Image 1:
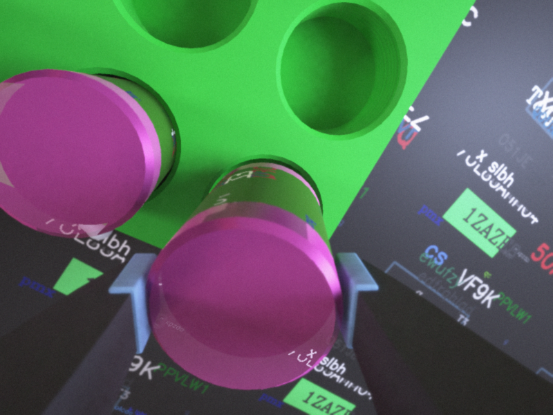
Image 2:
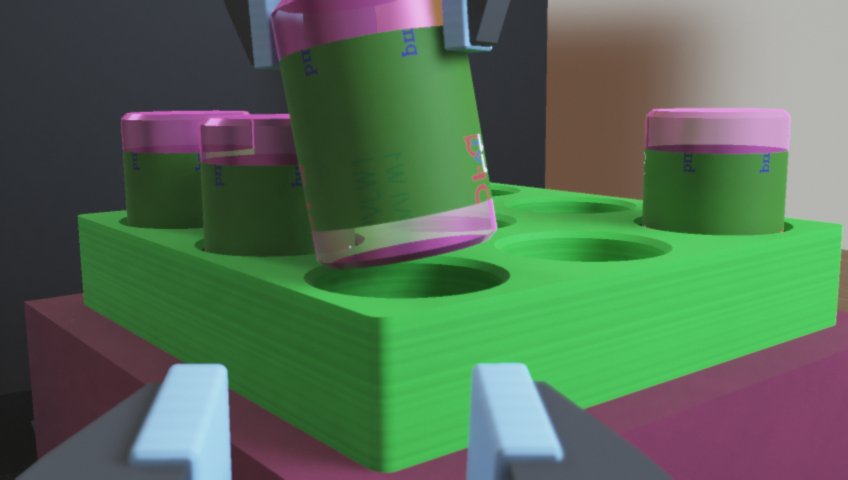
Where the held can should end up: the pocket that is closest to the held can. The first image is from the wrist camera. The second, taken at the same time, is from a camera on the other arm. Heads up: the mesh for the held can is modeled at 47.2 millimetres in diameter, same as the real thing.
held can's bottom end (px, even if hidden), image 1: [263, 218]
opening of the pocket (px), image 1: [262, 216]
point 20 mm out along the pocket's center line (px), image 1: [268, 233]
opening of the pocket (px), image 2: [407, 274]
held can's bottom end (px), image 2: [408, 250]
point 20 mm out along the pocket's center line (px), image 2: [406, 197]
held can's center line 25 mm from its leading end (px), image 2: [391, 156]
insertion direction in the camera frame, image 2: [0.01, 0.99, 0.17]
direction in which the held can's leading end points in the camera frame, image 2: [0.18, 0.98, 0.10]
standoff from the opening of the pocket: 0.006 m
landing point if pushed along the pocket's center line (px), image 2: [409, 273]
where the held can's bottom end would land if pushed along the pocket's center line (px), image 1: [262, 213]

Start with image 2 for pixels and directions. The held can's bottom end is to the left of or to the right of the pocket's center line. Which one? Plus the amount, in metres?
0.000 m

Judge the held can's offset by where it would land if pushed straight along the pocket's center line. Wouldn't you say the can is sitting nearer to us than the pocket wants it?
No

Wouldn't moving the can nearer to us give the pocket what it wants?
Yes

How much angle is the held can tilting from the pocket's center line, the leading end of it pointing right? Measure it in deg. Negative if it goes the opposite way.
10

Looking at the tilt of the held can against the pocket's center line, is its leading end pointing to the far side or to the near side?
near side

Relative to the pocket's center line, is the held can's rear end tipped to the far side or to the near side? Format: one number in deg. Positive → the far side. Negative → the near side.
4
